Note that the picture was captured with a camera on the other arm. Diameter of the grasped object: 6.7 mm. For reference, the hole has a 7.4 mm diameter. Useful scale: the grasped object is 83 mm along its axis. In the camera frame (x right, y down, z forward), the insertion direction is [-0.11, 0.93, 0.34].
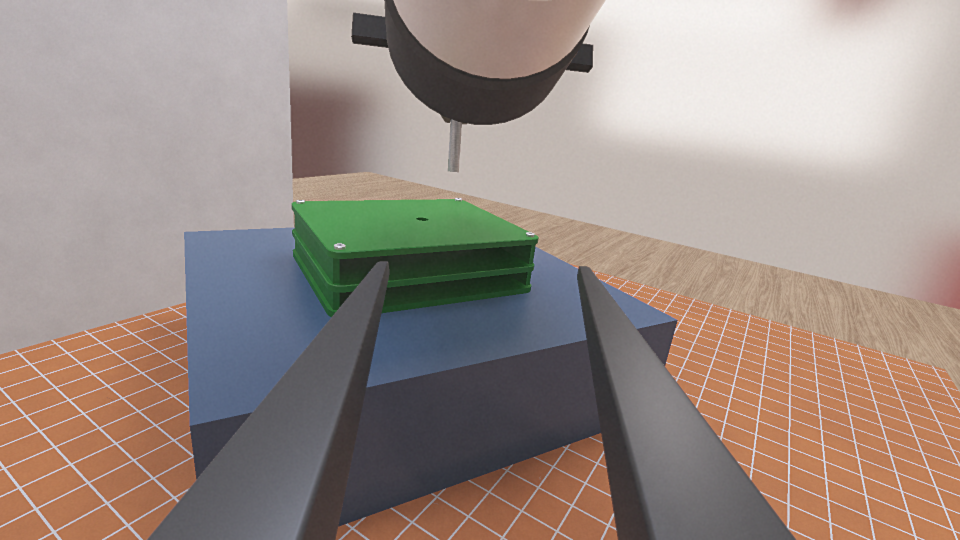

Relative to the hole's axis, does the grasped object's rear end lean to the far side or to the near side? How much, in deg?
far side, 7°
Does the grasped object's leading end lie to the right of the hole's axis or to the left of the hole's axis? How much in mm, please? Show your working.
Lower end at [453, 171], hole at [422, 219]
Gap along the axis ≈ 28.6 mm
Pushed straight in, it lands at [449, 219]
Its miss has a component of 26.8 px right
Scale that way ≈ 1.67 px/mm
Offset = 26.8 / 1.67 = 16.0 mm
=> right, 16.0 mm
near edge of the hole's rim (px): [422, 220]
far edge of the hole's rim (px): [422, 217]
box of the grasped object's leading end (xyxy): [447, 171, 458, 172]
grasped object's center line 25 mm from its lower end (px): [455, 127]
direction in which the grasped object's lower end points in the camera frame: [-0.07, 0.97, 0.23]
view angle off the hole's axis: 76°
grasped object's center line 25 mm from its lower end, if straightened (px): [457, 127]
